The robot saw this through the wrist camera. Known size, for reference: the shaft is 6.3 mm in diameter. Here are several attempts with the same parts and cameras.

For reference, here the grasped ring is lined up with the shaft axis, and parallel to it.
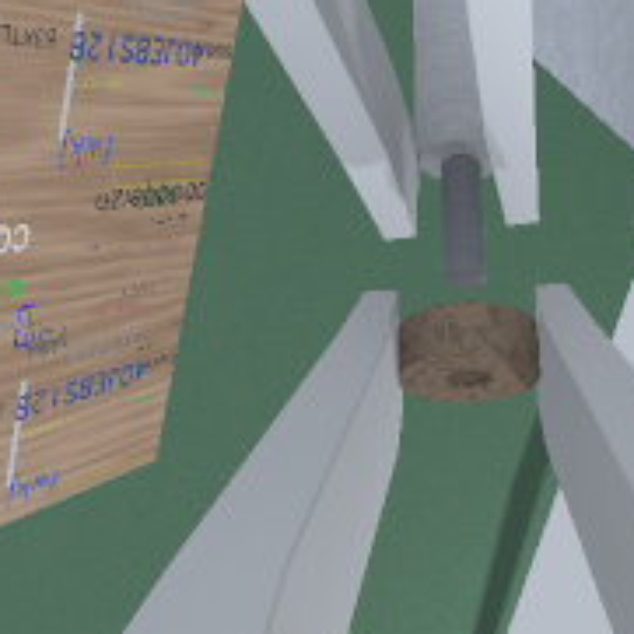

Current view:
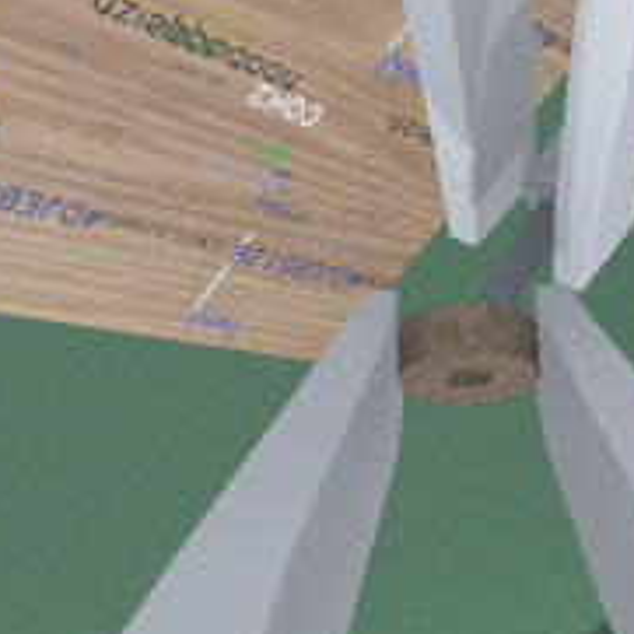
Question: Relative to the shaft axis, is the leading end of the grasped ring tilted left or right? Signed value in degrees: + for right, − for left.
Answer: -33

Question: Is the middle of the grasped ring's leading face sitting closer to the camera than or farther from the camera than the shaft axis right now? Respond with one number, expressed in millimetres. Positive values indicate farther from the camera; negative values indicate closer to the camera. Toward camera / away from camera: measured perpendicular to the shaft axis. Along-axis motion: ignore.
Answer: -6
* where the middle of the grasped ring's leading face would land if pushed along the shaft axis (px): [492, 293]

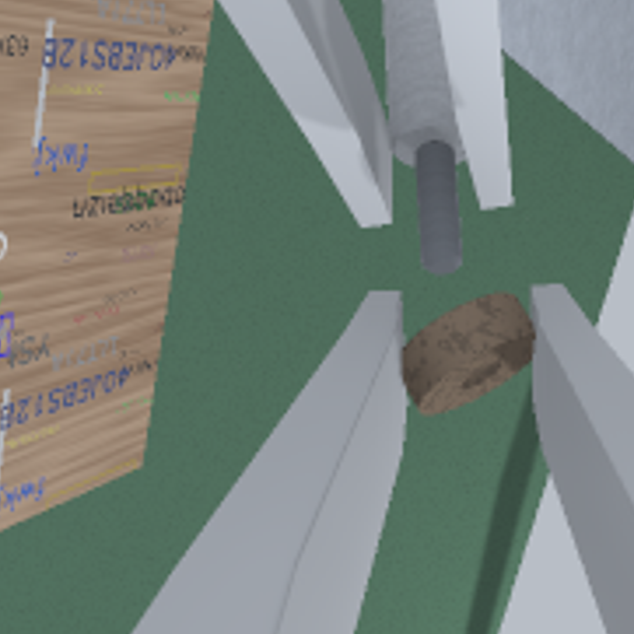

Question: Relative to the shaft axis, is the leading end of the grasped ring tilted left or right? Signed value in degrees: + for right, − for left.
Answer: -25

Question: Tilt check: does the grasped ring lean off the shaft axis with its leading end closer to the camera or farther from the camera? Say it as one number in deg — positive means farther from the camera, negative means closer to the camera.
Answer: -3

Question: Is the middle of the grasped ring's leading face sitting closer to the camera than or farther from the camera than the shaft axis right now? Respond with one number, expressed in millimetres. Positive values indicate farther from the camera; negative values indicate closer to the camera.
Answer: -1
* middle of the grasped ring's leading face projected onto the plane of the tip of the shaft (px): [450, 265]

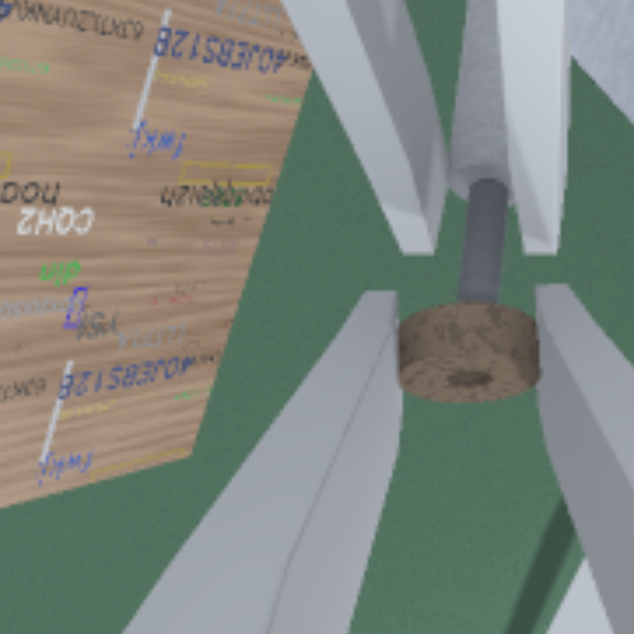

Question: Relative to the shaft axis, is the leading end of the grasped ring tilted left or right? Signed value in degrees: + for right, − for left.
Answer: -8

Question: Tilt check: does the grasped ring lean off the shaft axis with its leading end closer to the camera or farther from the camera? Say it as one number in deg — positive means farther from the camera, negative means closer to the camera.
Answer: -1

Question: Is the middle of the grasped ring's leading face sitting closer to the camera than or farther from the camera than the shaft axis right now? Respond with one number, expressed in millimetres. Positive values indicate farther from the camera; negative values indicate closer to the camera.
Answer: -1
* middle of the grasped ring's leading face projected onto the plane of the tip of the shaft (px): [470, 303]

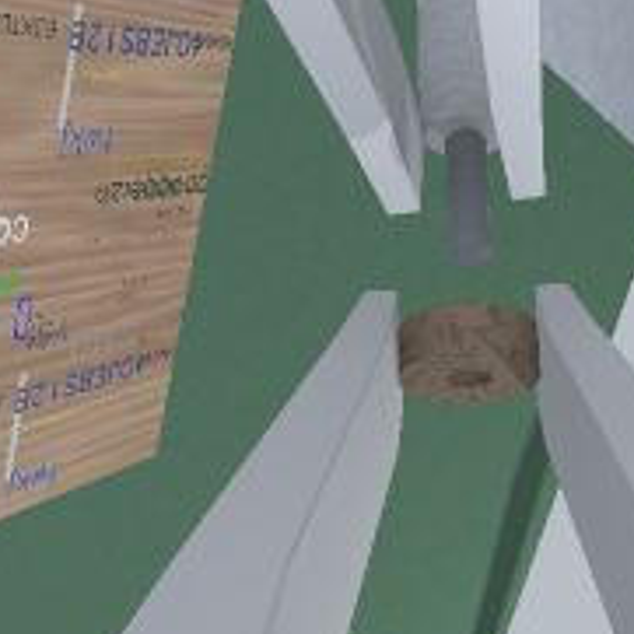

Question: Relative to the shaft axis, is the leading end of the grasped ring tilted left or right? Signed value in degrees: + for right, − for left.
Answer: 0

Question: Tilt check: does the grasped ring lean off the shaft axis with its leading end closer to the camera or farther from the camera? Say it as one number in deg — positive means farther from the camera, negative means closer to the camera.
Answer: 0

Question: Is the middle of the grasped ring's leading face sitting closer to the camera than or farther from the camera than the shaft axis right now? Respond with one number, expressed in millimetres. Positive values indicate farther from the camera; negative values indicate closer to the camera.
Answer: 4
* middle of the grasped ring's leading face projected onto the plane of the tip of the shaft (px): [465, 269]

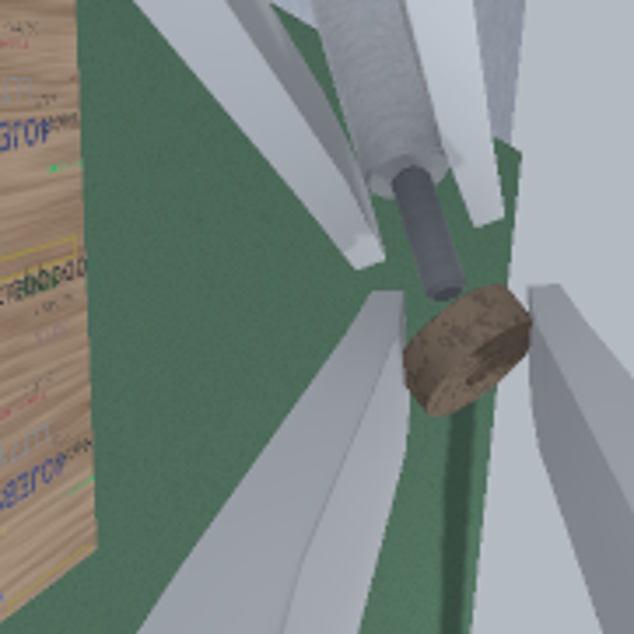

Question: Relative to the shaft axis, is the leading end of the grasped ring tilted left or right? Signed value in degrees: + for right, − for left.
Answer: -20

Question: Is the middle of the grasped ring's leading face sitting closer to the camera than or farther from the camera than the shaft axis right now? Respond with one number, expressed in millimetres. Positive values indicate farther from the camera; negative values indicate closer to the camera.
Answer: 1
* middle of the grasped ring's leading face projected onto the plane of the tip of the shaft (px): [442, 299]

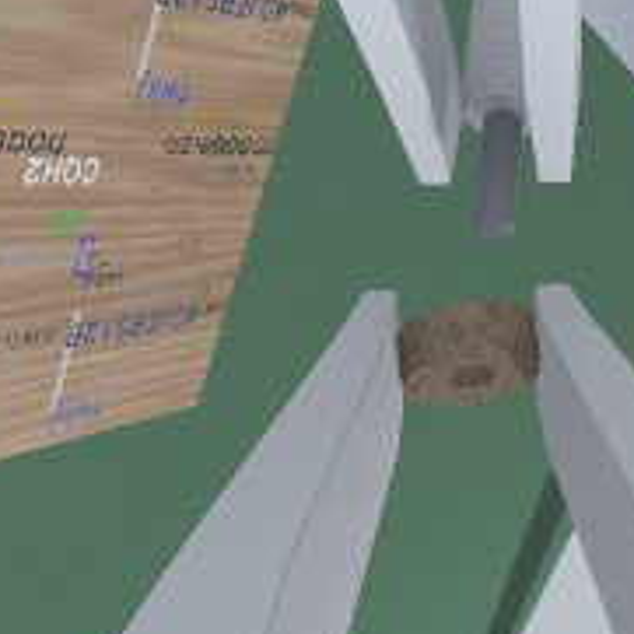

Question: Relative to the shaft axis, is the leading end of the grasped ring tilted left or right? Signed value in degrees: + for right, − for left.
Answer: -15

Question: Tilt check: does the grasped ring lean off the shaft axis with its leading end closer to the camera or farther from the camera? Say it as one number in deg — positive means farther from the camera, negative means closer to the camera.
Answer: 1

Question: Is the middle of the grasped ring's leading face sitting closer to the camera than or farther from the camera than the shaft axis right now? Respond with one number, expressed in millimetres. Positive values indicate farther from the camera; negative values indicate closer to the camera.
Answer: -1
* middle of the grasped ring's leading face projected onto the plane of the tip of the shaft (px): [474, 228]

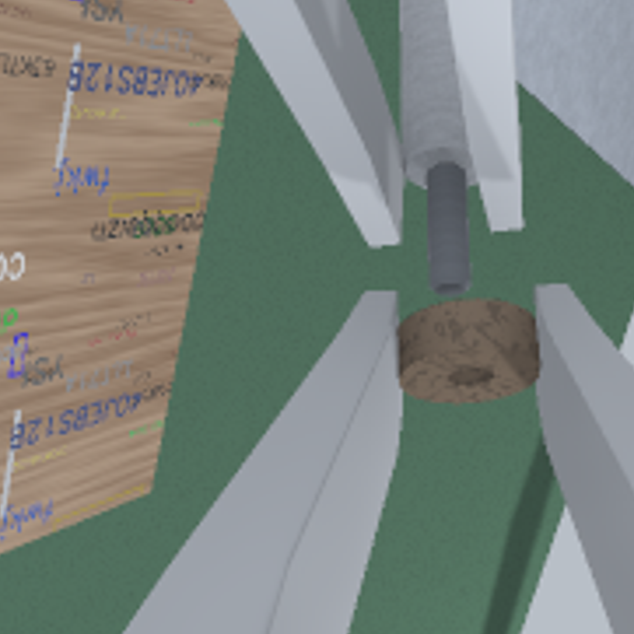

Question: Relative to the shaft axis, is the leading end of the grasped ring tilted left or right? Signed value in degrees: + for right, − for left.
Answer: -3

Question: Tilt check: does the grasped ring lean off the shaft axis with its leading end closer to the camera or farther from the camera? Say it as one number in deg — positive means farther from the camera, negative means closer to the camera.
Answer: 0

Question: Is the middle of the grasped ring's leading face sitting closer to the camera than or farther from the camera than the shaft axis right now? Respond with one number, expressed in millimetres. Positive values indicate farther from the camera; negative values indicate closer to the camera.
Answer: 0
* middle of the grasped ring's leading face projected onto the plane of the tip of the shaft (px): [464, 289]
